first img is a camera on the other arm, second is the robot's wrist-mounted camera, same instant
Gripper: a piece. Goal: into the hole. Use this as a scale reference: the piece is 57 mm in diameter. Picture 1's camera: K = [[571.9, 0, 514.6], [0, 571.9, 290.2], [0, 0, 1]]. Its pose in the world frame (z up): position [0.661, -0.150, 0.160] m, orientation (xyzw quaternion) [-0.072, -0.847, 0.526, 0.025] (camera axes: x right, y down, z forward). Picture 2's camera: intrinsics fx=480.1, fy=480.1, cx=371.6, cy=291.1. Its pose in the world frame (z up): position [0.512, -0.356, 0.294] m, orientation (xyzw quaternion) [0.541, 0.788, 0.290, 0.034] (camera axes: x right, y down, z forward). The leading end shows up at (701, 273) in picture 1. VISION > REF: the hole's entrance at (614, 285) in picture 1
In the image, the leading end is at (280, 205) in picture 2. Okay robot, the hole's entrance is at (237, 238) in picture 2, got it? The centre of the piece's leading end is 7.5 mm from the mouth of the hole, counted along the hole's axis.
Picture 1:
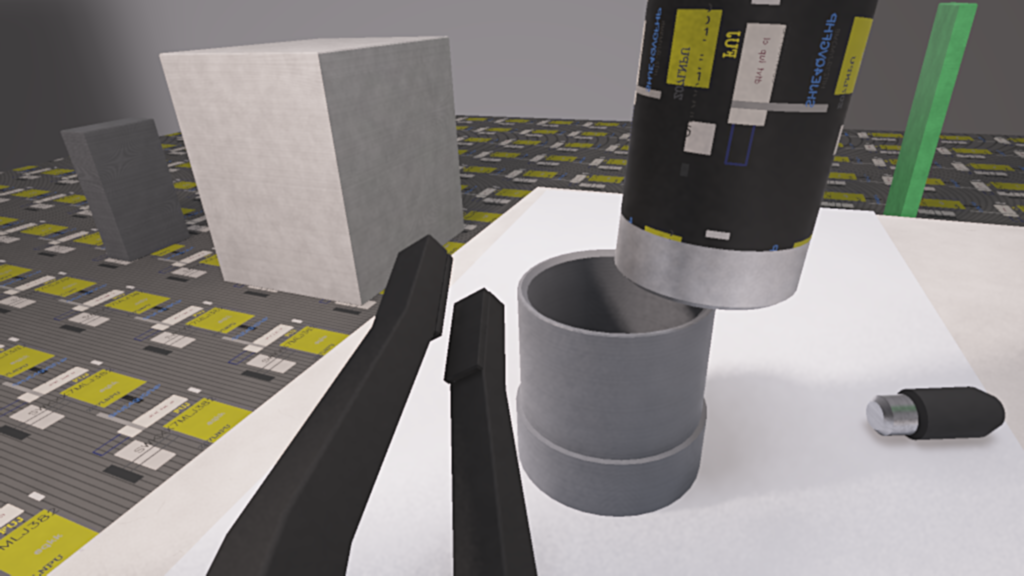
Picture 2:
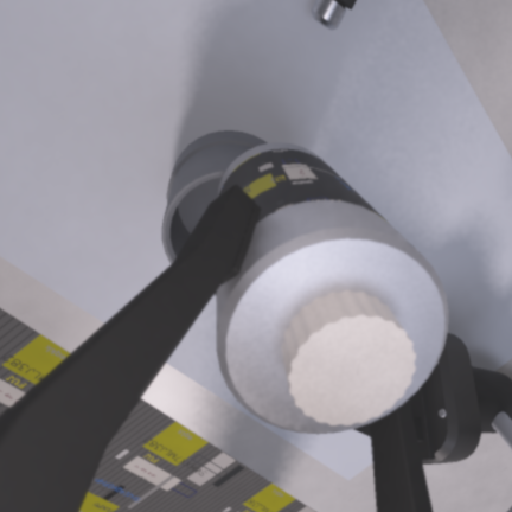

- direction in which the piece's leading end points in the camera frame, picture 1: [-0.05, 0.91, 0.42]
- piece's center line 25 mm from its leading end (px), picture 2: (287, 221)
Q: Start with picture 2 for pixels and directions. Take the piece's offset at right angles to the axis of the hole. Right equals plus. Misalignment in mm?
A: 22.4 mm
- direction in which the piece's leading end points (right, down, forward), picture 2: [-0.28, -0.42, 0.86]
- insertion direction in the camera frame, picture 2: [-0.26, -0.50, 0.83]
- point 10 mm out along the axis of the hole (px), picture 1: (615, 259)
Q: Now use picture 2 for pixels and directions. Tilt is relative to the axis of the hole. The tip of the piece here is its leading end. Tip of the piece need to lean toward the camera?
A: Yes
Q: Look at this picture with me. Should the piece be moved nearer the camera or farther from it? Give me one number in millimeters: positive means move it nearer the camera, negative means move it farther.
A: -16.7 mm
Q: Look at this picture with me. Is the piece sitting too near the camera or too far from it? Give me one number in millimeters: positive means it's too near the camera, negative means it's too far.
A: +16.7 mm
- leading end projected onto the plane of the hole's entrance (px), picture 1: (698, 294)
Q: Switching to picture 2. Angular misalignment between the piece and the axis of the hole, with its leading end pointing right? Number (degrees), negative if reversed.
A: -1
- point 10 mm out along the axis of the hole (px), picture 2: (238, 247)
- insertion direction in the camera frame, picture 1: [0.03, 0.89, 0.45]
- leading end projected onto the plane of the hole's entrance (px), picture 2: (279, 200)
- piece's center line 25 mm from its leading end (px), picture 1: (716, 199)
